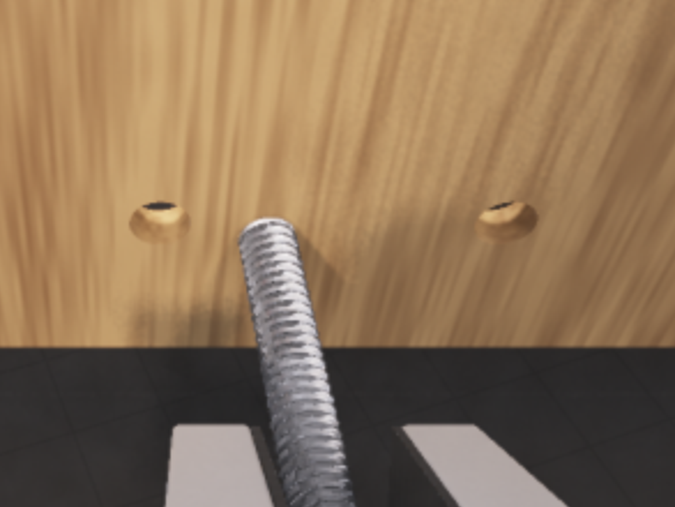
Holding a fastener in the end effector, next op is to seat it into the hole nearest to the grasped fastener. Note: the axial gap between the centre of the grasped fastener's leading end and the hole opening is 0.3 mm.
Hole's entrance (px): [160, 223]
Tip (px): [266, 235]
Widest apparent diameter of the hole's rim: 61 px
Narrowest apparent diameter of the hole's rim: 42 px
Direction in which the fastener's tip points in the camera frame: [-0.07, -0.76, 0.65]
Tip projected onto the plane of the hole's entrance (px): [266, 232]
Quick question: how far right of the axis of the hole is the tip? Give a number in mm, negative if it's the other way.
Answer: +10.6
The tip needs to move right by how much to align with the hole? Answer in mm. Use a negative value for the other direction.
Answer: -10.6
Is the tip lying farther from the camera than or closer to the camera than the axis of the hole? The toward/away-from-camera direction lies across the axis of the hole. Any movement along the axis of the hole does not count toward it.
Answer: Farther
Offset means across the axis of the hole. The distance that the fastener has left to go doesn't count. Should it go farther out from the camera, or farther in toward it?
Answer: Farther in toward the camera, 2.4 mm.
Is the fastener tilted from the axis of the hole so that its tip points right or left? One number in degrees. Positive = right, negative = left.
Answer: -4
